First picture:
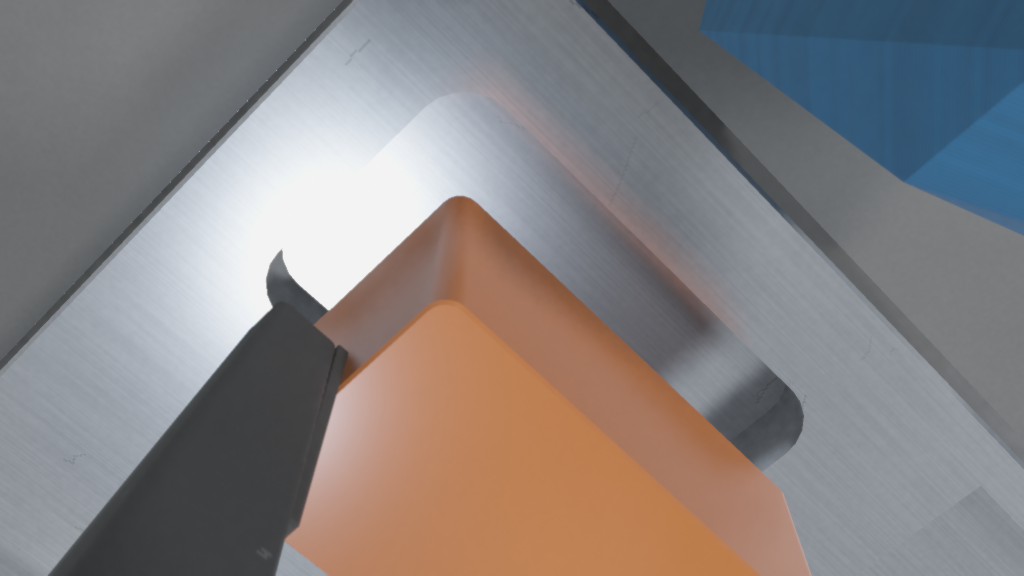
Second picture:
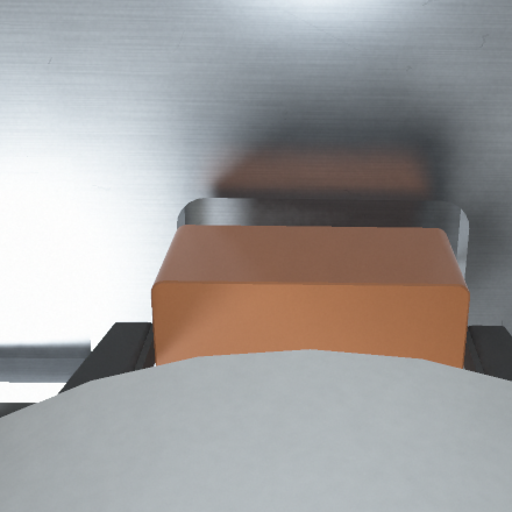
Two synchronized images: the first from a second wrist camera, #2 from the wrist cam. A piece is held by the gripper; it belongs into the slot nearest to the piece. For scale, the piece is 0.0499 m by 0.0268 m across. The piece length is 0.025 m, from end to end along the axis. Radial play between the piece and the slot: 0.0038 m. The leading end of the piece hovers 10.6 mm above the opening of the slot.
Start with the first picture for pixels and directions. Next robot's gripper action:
Move the piece 0.0033 m to the near side. Then guide it straight in.
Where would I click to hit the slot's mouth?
(540, 356)
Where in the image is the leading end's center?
(540, 431)
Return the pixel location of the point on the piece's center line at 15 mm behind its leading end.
(542, 514)
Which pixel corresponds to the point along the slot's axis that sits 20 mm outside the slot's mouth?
(543, 451)
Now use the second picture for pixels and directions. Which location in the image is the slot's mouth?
(322, 280)
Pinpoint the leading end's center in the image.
(310, 291)
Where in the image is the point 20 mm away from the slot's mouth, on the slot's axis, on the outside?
(323, 327)
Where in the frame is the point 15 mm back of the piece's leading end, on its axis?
(310, 330)
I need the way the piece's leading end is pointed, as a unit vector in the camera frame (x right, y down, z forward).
[-0.01, -0.38, 0.92]
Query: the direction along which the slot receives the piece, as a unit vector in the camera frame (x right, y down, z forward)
[-0.01, -0.38, 0.92]
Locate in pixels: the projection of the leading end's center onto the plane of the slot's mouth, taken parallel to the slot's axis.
(311, 268)
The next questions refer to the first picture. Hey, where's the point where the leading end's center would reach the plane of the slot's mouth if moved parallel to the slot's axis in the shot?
(539, 383)
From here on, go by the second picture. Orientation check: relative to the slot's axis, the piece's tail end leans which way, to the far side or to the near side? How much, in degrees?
0°
